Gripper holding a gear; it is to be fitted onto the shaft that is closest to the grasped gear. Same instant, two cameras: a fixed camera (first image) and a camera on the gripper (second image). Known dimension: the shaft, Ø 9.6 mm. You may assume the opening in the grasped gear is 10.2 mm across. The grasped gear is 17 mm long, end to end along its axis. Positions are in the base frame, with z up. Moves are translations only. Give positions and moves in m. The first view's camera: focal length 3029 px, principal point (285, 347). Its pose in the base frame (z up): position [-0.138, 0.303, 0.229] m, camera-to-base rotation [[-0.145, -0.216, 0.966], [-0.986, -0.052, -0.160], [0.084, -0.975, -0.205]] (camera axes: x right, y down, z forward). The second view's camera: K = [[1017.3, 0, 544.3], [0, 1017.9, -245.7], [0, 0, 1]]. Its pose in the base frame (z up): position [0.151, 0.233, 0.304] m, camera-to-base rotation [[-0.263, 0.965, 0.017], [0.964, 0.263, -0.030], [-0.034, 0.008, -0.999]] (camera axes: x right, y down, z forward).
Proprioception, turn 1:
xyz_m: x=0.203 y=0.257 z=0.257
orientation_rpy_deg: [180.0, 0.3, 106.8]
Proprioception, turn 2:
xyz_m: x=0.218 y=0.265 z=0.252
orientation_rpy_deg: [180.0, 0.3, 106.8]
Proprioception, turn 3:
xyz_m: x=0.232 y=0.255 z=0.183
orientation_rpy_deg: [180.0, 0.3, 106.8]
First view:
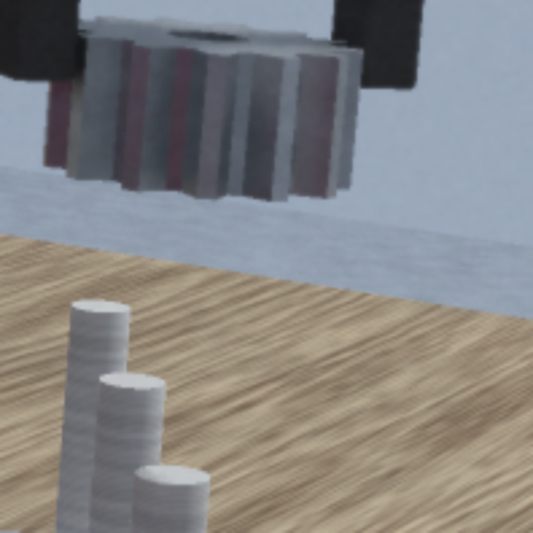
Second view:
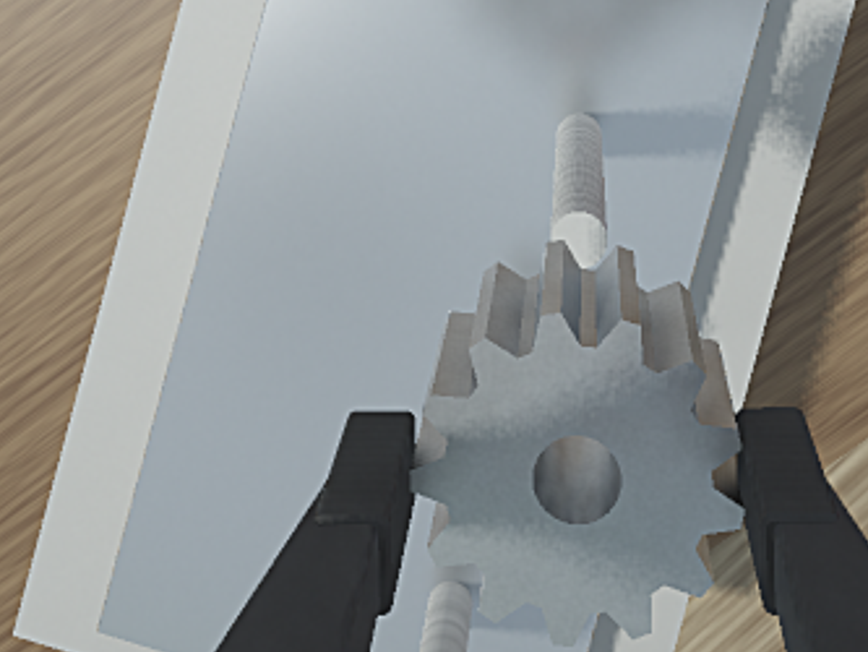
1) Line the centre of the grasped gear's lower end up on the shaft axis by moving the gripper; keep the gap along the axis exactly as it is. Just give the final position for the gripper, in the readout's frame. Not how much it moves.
x=0.232 y=0.255 z=0.183
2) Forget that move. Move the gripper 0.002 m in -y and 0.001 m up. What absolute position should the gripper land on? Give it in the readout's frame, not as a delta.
x=0.232 y=0.253 z=0.184
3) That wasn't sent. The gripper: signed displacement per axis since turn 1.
x=0.029 y=-0.002 z=-0.074
